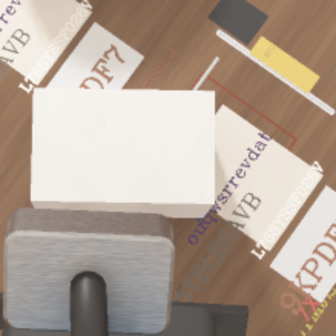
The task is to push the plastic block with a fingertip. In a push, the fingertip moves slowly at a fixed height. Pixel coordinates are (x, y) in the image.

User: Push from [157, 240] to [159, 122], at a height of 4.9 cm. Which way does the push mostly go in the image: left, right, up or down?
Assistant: up

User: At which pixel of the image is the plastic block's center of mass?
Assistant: [122, 156]

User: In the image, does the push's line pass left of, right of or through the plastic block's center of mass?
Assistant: Right of it

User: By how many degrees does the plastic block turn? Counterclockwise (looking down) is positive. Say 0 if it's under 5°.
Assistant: 39
